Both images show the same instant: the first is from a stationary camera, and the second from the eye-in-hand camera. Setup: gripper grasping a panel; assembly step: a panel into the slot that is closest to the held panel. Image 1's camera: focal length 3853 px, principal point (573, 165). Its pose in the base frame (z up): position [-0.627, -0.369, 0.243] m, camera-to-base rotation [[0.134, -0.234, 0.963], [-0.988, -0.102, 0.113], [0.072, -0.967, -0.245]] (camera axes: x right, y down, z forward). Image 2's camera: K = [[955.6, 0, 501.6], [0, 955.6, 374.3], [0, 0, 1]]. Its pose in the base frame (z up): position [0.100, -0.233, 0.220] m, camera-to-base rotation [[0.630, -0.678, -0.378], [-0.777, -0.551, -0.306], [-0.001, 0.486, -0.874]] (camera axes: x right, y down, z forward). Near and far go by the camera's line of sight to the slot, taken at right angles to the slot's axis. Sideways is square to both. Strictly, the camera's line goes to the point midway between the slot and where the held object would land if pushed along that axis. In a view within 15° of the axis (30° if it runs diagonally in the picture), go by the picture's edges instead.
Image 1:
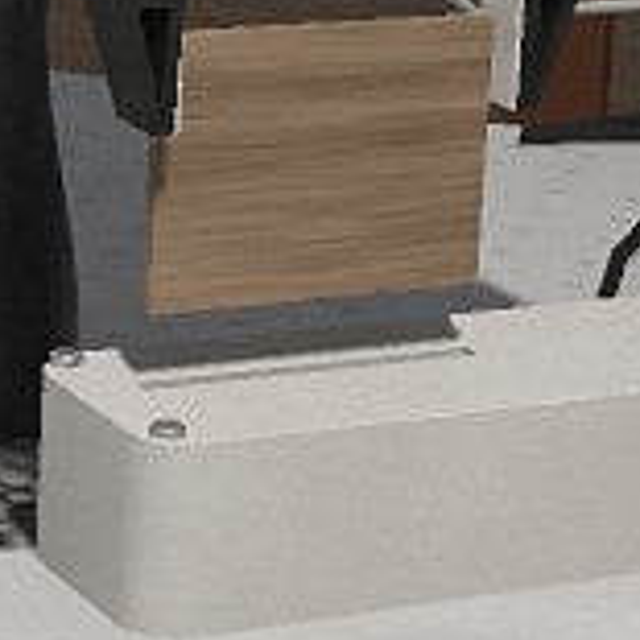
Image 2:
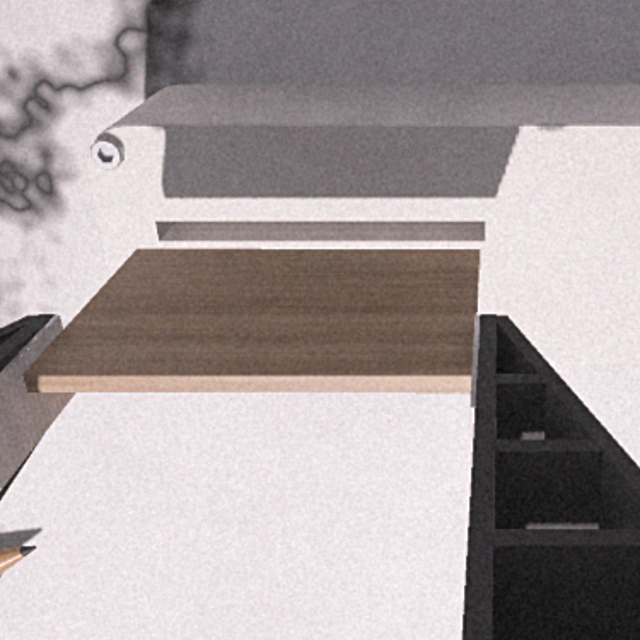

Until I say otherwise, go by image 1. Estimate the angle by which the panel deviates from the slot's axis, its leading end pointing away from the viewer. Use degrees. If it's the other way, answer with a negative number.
0
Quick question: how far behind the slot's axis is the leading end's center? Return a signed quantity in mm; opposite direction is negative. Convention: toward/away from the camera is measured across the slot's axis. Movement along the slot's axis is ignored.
0.0
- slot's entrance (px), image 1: (309, 368)
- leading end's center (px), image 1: (313, 296)
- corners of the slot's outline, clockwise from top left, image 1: (133, 382), (465, 347), (477, 354), (144, 390)
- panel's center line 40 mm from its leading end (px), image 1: (325, 78)
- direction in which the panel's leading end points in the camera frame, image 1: [-0.07, 0.97, 0.25]
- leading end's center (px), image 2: (309, 255)
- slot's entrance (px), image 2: (321, 231)
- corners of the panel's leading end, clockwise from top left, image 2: (137, 248), (480, 248), (480, 263), (139, 263)
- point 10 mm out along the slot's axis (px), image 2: (312, 249)
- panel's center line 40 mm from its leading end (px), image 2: (263, 353)
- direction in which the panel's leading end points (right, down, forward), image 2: [0.00, -0.49, 0.87]
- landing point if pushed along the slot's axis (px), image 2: (320, 231)
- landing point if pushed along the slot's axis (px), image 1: (309, 368)
